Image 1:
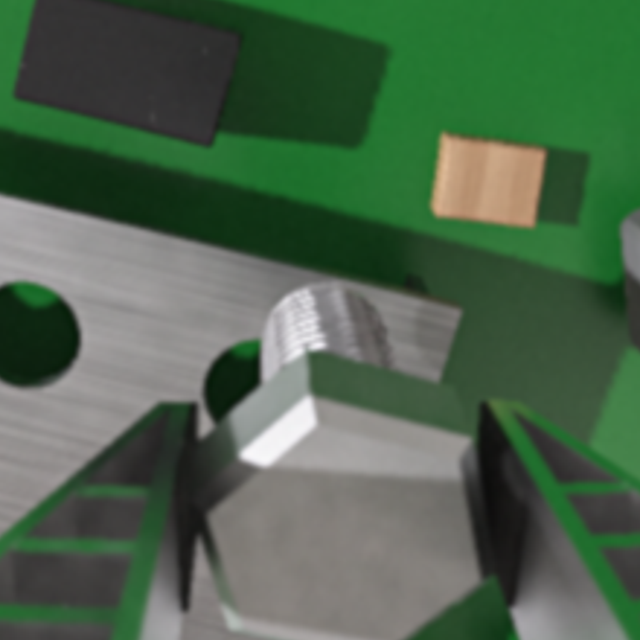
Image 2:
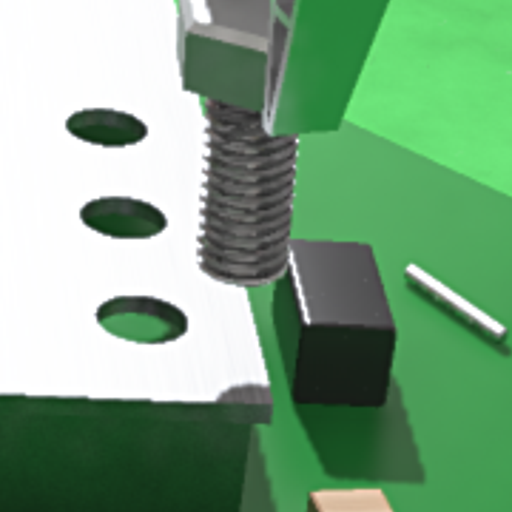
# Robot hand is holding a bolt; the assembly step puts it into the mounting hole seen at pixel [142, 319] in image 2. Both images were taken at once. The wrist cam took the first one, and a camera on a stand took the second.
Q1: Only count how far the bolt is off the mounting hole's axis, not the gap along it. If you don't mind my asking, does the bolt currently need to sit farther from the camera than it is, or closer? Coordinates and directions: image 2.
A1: farther
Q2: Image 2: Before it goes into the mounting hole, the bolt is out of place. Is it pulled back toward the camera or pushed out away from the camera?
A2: Pulled back
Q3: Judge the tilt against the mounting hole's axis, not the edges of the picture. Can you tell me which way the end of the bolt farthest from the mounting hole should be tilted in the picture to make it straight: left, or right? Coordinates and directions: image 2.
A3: Right
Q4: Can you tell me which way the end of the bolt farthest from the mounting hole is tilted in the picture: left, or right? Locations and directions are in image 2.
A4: Left
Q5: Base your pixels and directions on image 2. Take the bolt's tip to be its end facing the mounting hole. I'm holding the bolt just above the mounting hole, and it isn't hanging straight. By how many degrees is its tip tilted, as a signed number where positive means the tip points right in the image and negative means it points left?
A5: 3°
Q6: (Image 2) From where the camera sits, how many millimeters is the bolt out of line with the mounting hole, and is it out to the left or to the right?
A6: 19.4 mm, to the right
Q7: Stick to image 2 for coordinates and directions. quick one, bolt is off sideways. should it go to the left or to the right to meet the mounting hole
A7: to the left
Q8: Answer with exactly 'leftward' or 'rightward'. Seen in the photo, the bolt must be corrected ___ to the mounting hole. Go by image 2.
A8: leftward
